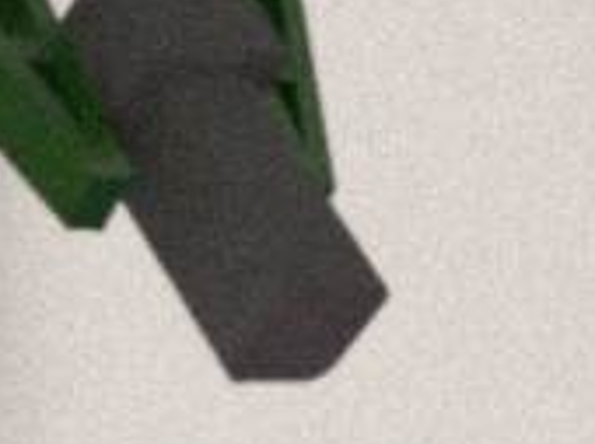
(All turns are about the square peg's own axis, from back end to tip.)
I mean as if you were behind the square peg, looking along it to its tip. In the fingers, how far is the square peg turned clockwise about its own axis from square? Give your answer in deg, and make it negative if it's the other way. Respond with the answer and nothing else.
-5
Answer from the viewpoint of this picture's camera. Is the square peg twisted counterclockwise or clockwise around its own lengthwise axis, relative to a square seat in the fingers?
clockwise
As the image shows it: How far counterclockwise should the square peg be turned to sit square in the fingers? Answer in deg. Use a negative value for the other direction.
5
